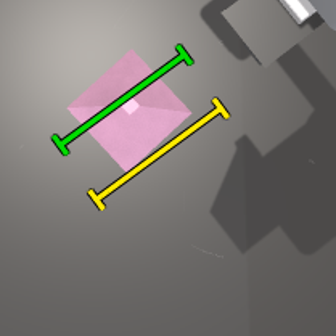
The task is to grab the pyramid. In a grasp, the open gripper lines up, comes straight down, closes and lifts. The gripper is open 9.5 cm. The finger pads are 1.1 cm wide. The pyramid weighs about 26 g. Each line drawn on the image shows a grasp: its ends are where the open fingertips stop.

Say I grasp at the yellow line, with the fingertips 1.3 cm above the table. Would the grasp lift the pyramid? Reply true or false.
false
